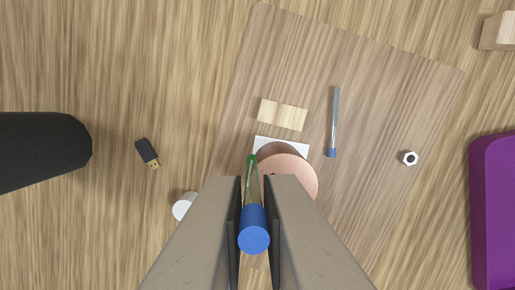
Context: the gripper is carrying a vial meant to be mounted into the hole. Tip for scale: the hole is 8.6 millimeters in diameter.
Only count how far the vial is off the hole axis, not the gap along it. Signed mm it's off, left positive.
18.0 mm

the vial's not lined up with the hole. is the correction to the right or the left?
to the right
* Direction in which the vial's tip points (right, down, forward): [-0.04, -0.17, 0.98]
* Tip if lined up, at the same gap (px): (273, 181)
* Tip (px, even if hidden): (251, 158)
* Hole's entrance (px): (273, 177)
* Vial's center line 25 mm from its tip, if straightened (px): (249, 167)
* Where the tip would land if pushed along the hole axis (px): (252, 156)

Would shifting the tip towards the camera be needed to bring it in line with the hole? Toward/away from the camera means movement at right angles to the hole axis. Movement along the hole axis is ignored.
No

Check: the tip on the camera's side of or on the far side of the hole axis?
Camera's side
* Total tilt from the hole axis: 3 degrees
